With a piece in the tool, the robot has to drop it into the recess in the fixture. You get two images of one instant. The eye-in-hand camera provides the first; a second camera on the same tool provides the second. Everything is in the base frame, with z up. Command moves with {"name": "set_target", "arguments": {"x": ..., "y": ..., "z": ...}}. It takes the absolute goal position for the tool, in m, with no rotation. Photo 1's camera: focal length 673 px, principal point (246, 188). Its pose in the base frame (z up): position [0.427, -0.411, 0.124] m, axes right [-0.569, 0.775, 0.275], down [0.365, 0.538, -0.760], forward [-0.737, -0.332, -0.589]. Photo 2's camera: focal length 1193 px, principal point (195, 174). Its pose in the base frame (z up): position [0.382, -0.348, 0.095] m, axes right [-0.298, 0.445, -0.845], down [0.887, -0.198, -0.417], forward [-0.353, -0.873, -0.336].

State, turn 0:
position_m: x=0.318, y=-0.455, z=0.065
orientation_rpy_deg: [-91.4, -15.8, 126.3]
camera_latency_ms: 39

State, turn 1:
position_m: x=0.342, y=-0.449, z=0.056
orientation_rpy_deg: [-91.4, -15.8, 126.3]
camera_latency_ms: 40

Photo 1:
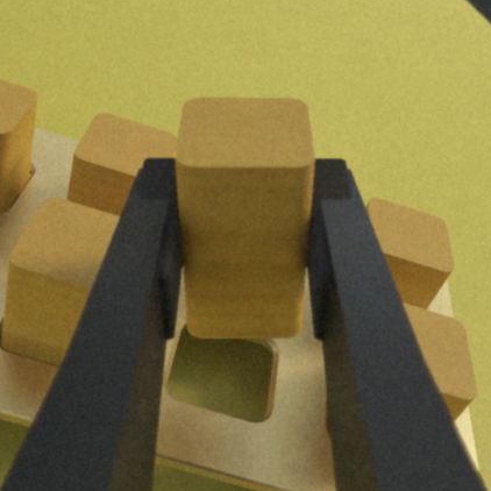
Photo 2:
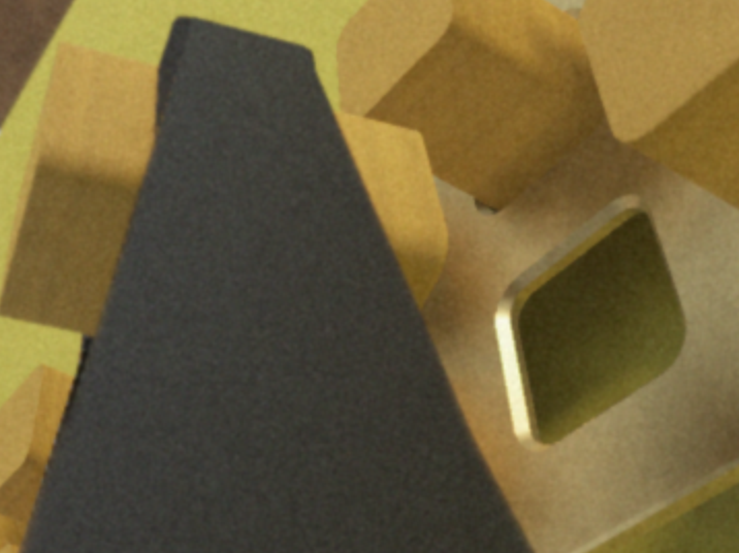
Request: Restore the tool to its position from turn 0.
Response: {"name": "set_target", "arguments": {"x": 0.318, "y": -0.455, "z": 0.065}}

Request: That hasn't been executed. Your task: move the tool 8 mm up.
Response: {"name": "set_target", "arguments": {"x": 0.342, "y": -0.449, "z": 0.064}}

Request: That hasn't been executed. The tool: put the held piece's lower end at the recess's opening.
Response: {"name": "set_target", "arguments": {"x": 0.339, "y": -0.449, "z": 0.033}}
